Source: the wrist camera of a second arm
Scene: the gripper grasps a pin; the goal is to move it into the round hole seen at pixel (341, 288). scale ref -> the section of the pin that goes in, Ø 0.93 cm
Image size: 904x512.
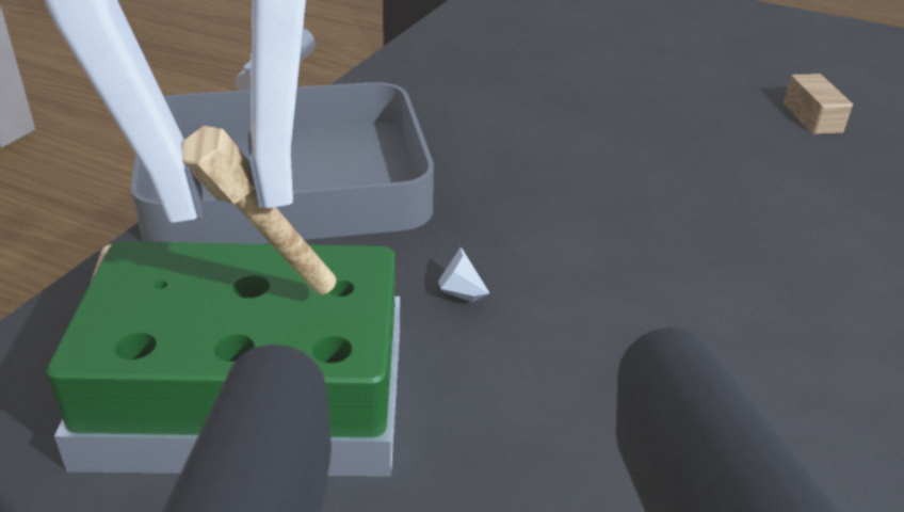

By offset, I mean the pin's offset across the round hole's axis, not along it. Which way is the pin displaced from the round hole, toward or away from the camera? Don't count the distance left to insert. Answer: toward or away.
toward
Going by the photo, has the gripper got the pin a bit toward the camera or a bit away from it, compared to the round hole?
A bit toward the camera, 10.6 mm.
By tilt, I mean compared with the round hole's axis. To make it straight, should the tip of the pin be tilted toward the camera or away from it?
The tip should be tilted 16° toward the camera.
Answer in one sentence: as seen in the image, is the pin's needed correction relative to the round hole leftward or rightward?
Its needed correction is rightward.
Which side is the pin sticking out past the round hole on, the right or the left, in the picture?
left
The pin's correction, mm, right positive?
6.2 mm
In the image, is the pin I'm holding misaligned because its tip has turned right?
Yes
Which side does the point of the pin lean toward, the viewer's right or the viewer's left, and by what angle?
The viewer's right, 24°
